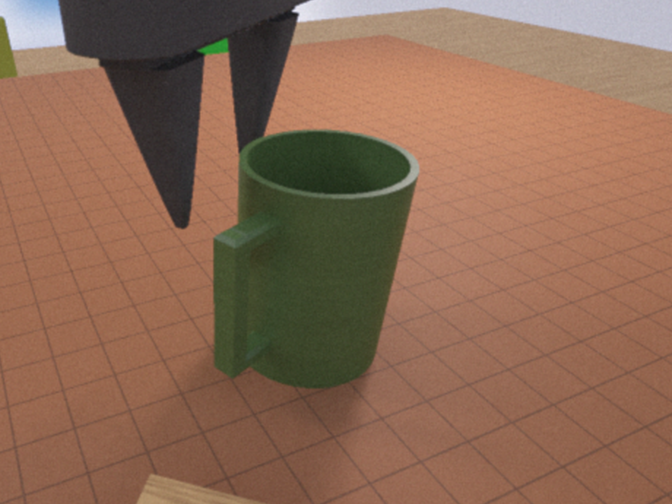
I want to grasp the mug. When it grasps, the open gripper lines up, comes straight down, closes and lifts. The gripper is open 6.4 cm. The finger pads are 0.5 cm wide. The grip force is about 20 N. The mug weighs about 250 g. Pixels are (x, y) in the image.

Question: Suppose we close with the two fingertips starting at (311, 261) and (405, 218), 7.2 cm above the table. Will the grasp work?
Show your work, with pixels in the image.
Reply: Way in: a finger hits the mug at (310, 193).
Answer: No.
